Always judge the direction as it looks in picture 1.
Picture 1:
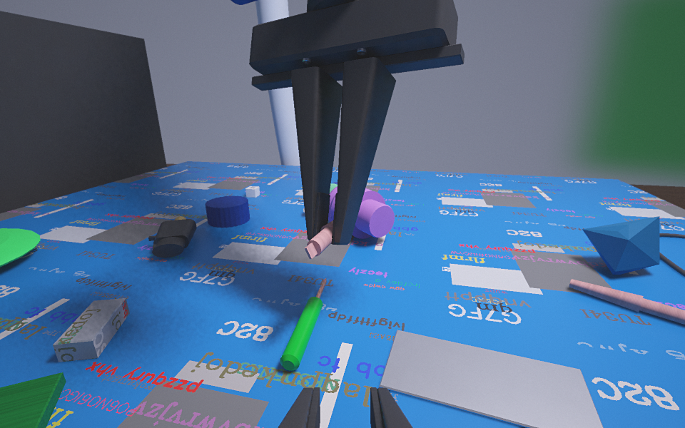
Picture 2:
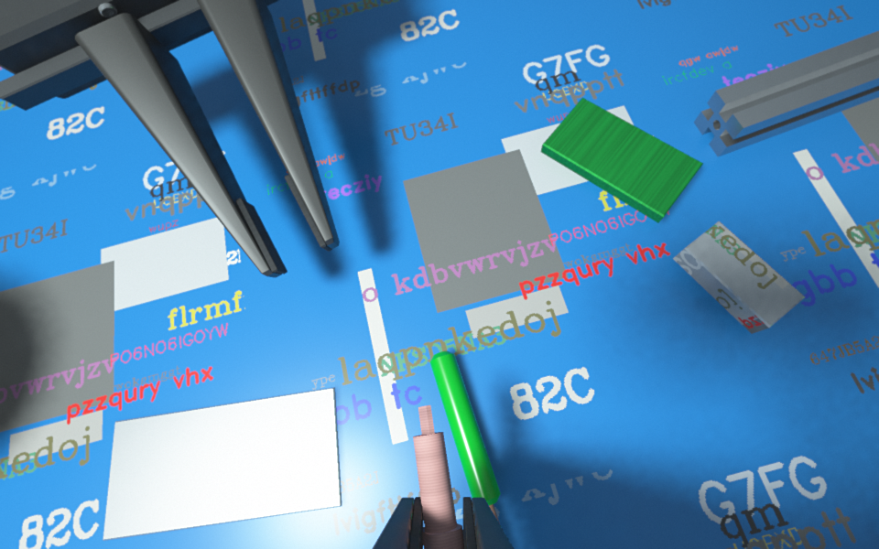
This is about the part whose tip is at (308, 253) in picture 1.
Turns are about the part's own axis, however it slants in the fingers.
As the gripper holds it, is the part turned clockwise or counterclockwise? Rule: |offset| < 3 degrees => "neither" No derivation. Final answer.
Counterclockwise
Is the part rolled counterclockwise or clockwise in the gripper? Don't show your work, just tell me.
Counterclockwise
